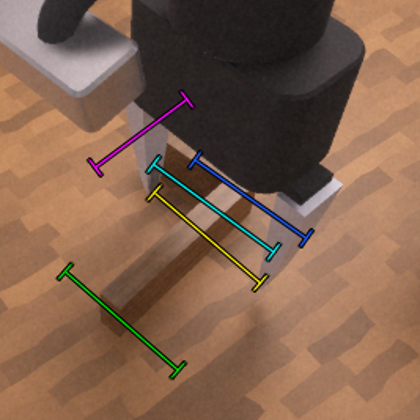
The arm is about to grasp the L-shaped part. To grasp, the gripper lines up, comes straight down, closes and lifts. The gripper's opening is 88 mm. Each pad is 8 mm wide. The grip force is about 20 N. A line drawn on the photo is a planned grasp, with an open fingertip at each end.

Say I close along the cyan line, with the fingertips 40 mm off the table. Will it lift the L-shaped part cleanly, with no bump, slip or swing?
No
